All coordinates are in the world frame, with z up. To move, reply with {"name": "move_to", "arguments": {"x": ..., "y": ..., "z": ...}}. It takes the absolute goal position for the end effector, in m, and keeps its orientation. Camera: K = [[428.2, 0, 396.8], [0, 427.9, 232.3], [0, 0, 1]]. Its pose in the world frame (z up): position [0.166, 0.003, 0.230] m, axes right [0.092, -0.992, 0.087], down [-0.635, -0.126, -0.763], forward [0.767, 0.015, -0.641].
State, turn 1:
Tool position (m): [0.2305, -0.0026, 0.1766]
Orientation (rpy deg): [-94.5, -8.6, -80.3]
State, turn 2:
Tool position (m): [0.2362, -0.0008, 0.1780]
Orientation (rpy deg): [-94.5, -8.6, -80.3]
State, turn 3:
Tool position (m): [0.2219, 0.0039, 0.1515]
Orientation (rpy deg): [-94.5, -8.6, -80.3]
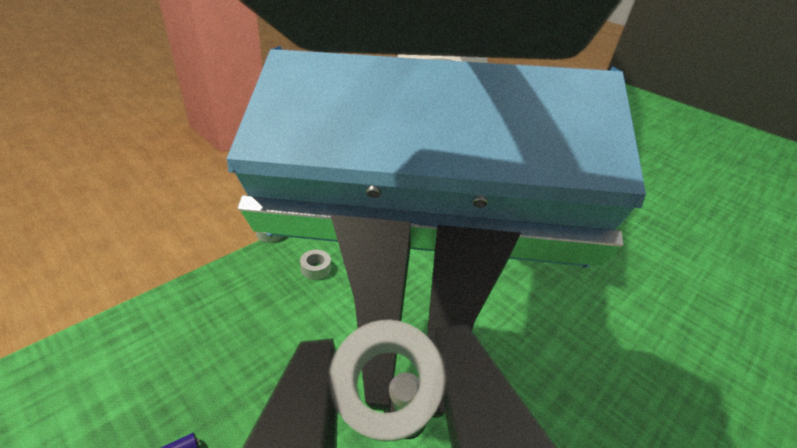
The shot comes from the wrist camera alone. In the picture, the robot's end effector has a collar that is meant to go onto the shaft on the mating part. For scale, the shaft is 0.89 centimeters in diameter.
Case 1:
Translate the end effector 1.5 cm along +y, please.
{"name": "move_to", "arguments": {"x": 0.2219, "y": 0.0189, "z": 0.1515}}
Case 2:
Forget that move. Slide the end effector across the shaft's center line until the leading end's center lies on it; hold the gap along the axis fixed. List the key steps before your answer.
Now at [0.2219, 0.0039, 0.1515]
Move by [0.0023, -0.0031, 0.0012]
x: 0.2219 + 0.0023 = 0.2242
y: 0.0039 - 0.0031 = 0.0008
z: 0.1515 + 0.0012 = 0.1527
So: {"name": "move_to", "arguments": {"x": 0.2242, "y": 0.0008, "z": 0.1527}}
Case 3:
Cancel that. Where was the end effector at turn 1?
[0.2305, -0.0026, 0.1766]
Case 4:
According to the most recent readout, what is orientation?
[-94.5, -8.6, -80.3]
